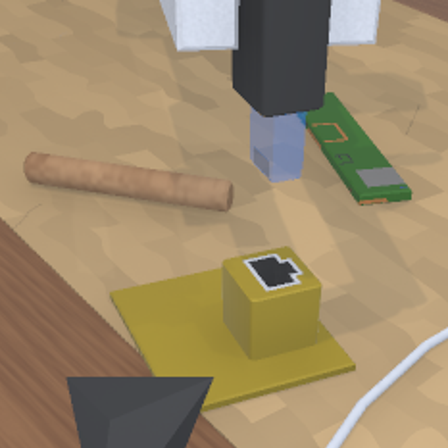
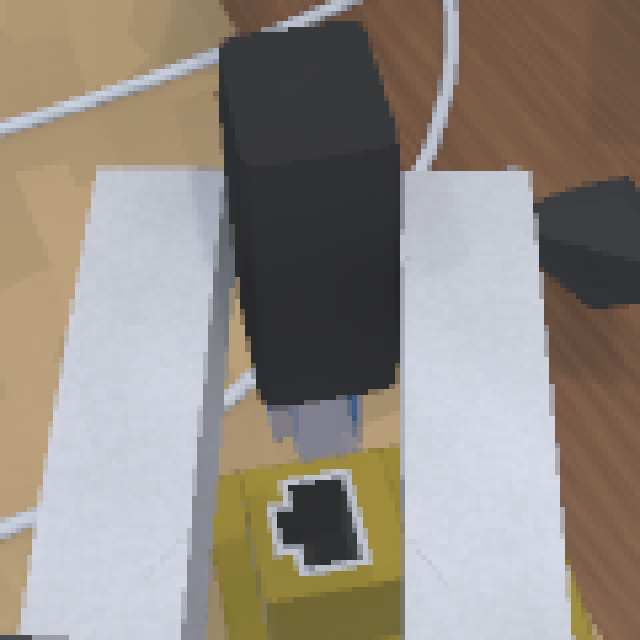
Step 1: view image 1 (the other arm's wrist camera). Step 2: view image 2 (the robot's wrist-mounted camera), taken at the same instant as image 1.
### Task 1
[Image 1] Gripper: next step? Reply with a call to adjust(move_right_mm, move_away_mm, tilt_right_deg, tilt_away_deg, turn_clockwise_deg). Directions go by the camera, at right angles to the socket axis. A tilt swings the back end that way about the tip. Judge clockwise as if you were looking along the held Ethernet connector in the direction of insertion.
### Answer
adjust(0.1, -0.1, 0, 0, 0)
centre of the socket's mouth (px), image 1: (271, 271)
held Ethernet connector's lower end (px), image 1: (274, 169)
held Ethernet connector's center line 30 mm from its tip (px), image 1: (280, 17)
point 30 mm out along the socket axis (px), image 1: (276, 148)
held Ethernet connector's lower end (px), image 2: (319, 413)
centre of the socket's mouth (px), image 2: (324, 521)
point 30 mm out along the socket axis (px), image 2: (317, 390)
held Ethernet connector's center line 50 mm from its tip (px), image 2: (305, 91)
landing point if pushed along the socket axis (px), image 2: (325, 522)
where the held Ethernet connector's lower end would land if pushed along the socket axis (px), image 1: (270, 271)
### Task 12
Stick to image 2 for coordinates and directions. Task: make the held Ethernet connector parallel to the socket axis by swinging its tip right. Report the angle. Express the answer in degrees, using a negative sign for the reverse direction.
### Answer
0
